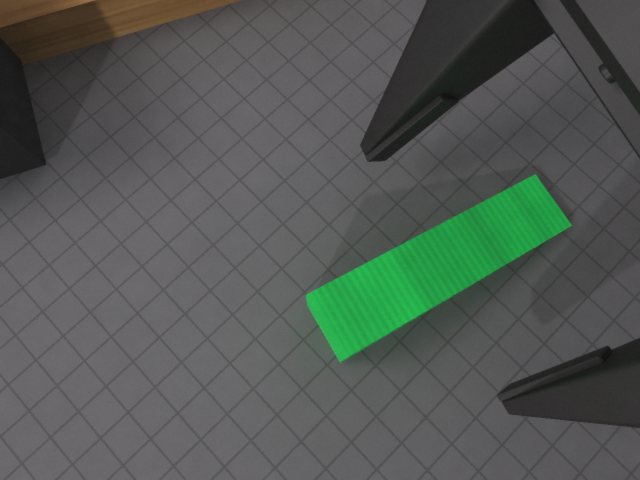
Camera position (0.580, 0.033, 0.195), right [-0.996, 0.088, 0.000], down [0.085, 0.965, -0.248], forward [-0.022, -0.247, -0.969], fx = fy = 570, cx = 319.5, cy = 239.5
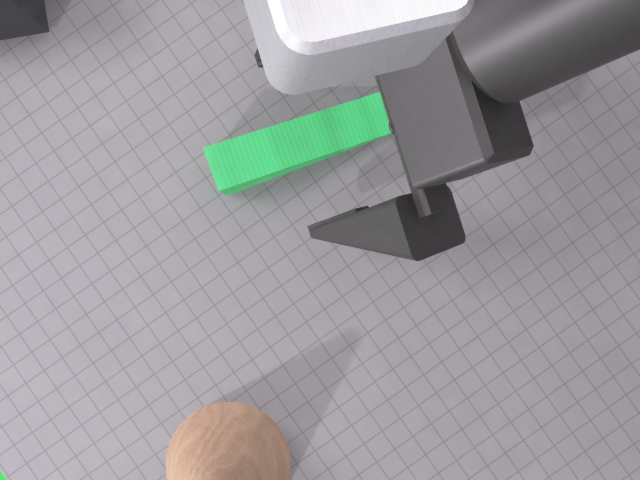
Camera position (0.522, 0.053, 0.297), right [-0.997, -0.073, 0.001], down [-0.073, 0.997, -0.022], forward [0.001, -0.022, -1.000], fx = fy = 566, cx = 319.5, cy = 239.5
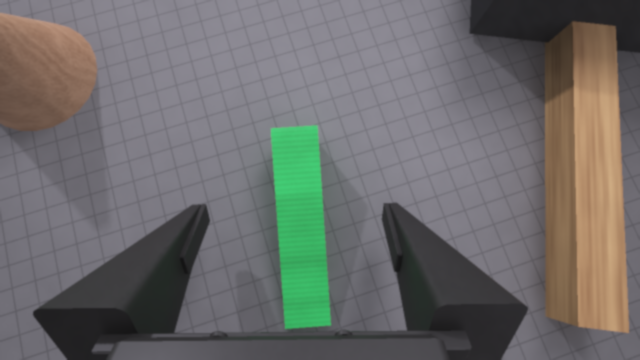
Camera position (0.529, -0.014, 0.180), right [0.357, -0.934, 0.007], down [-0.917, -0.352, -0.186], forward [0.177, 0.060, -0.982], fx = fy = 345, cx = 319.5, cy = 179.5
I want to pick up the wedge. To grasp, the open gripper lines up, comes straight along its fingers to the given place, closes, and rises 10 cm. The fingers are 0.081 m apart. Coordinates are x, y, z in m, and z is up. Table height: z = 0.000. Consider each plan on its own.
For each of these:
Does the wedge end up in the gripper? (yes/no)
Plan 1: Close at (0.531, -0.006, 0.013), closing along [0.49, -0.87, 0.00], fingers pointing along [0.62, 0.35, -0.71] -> yes
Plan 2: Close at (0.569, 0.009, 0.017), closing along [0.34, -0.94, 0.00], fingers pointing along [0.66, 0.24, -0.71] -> yes
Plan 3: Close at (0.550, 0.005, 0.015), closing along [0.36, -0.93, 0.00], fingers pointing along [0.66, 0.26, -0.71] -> yes
